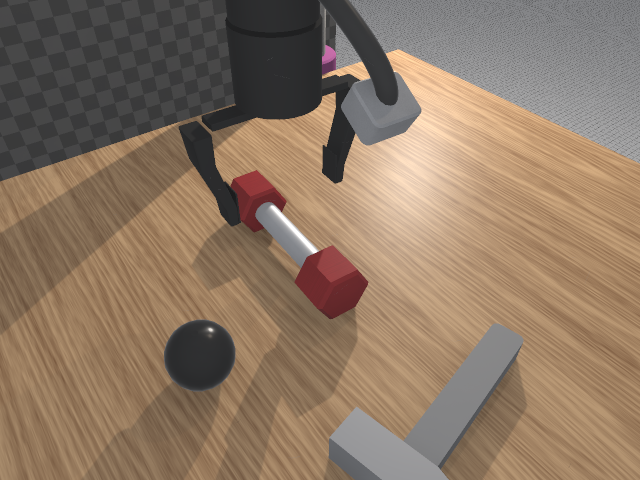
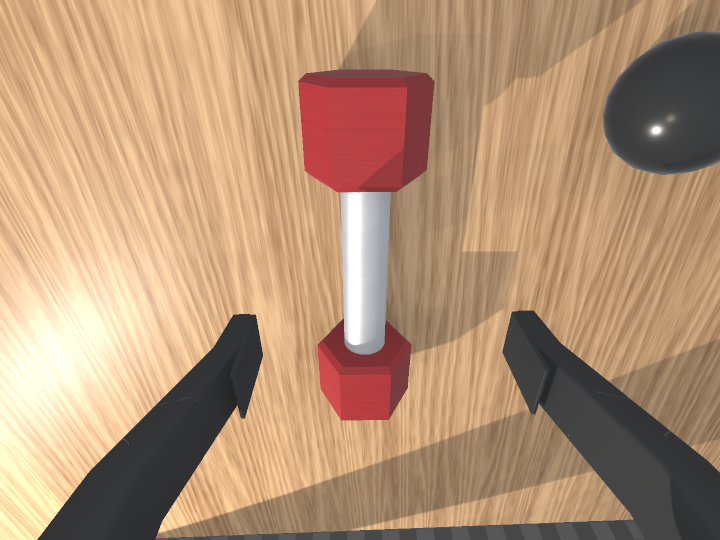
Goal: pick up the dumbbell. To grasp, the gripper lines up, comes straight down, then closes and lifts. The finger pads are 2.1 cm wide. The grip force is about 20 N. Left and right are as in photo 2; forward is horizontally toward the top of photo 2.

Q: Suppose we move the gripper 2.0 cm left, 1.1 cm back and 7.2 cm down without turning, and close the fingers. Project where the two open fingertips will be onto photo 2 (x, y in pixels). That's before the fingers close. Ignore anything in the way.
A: [254, 269] and [427, 267]

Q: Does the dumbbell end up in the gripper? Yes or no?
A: Yes
